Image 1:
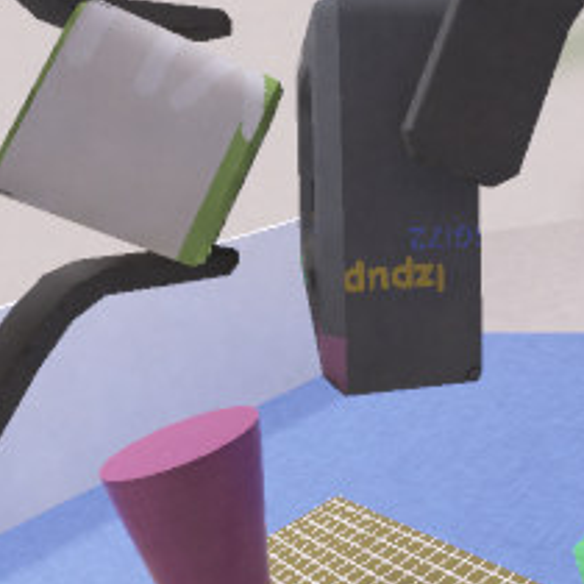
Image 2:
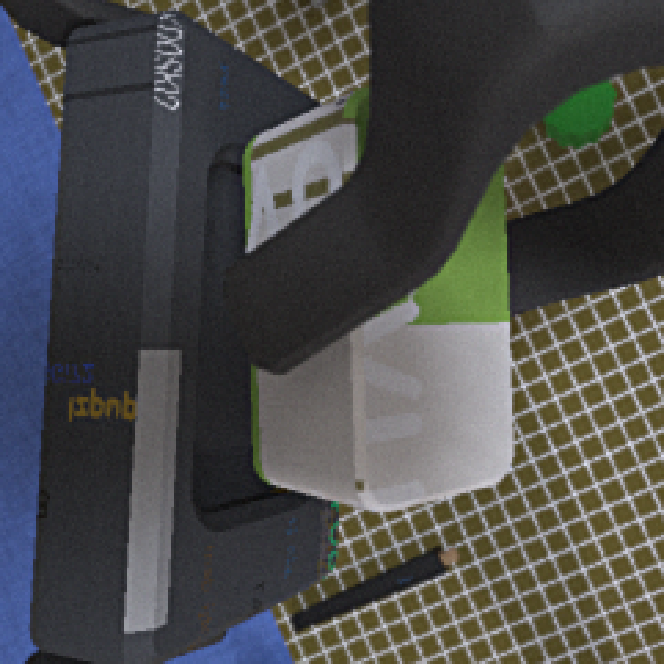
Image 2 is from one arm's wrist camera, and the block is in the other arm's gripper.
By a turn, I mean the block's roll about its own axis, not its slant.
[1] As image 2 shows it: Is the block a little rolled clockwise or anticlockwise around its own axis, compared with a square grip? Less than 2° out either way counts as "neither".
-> Anticlockwise

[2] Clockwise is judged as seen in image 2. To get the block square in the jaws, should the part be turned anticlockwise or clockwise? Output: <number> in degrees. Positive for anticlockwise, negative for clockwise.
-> -4.1

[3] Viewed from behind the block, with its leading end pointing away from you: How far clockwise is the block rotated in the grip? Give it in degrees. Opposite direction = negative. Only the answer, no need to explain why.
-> -4.1

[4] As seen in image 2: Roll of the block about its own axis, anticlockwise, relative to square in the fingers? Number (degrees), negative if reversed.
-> 4.1
